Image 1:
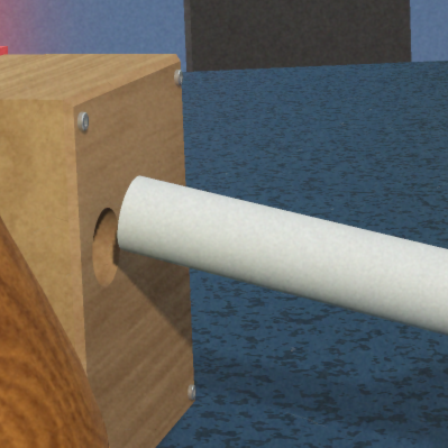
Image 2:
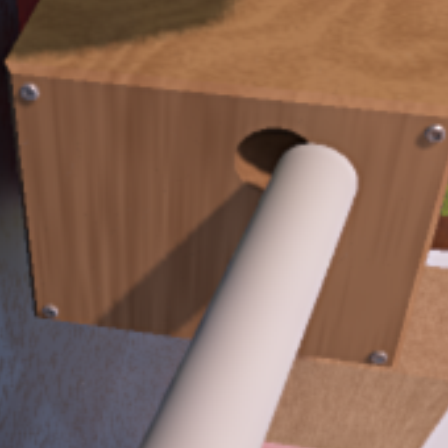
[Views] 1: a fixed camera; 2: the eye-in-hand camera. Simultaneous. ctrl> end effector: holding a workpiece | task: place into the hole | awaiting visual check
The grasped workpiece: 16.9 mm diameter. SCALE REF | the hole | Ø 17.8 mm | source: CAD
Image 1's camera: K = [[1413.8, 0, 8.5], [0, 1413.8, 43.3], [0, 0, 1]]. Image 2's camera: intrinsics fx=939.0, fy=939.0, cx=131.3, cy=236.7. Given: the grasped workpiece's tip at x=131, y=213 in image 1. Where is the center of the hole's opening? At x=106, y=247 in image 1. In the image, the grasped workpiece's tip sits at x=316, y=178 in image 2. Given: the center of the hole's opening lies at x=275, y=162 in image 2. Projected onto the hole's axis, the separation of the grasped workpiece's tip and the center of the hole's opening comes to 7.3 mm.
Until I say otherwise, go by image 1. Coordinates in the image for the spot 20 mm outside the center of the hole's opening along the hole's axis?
x=192, y=252

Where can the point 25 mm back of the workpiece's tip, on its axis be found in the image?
x=240, y=240

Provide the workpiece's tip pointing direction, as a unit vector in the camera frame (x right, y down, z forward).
[-0.90, -0.19, 0.40]

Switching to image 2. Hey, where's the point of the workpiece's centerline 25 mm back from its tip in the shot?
x=283, y=254

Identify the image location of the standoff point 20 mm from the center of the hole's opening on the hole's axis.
x=267, y=222

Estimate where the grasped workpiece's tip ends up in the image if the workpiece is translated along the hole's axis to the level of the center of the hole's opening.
x=318, y=157

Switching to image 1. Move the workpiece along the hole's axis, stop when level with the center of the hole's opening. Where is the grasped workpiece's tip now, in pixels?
x=101, y=211

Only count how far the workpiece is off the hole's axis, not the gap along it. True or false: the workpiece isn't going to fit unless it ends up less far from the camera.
False

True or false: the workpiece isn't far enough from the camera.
True

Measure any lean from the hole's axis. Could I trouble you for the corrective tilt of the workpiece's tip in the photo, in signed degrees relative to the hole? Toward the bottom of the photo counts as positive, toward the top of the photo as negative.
+11°

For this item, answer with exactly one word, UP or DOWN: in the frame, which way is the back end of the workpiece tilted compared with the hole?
DOWN

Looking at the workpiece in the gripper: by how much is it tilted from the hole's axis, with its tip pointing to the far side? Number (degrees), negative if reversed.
-2

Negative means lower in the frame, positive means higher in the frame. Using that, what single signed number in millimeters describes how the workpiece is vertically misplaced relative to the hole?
+7.8 mm

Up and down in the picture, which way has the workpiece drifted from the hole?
Up
